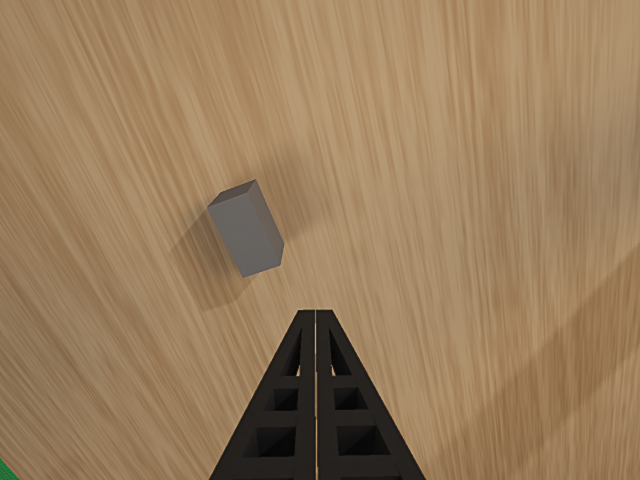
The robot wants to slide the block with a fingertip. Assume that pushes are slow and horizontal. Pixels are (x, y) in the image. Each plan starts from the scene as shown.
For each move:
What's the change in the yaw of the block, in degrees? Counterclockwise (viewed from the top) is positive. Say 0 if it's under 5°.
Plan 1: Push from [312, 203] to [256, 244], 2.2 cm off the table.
-34
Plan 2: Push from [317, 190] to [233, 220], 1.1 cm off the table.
52
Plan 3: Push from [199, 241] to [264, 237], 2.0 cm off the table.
31
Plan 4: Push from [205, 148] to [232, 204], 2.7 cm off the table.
0
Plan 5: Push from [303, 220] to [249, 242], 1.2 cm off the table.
-49
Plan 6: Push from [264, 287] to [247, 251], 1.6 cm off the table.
-17
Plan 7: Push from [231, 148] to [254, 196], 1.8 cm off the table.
-12
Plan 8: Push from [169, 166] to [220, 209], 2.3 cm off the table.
0
